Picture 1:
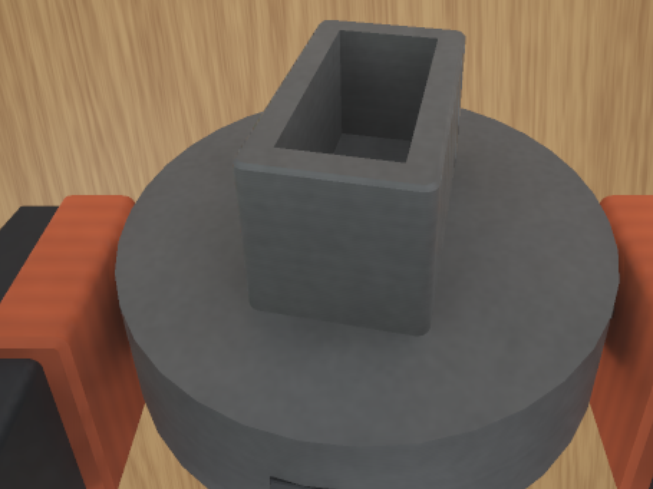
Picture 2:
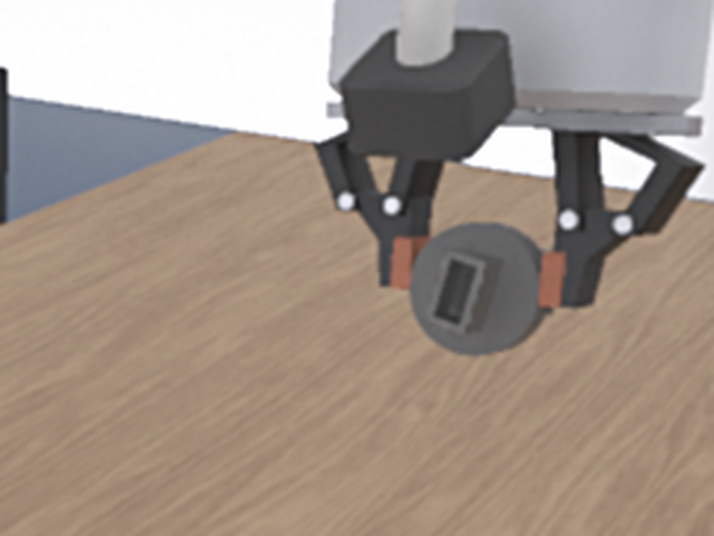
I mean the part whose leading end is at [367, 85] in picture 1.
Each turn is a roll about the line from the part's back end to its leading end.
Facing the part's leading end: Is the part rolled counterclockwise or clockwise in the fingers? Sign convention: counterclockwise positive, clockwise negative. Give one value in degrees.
-11
